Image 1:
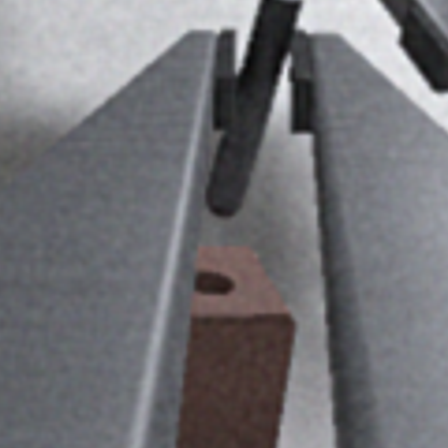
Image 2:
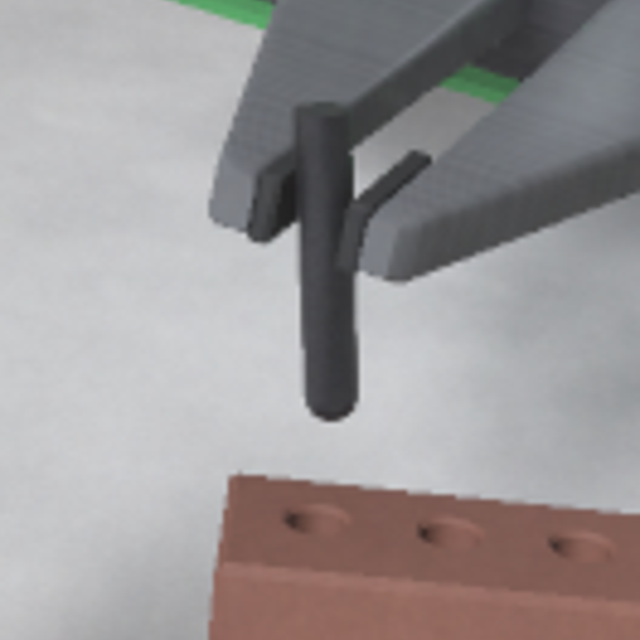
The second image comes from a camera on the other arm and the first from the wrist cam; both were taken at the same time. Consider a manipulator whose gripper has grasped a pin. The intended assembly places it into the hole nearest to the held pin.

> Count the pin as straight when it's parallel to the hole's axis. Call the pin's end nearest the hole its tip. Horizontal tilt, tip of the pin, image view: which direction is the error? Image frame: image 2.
Right
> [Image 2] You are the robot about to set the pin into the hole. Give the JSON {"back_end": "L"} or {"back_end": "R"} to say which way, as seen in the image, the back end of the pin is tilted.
{"back_end": "L"}
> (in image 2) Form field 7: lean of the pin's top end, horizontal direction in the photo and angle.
Left, 8°
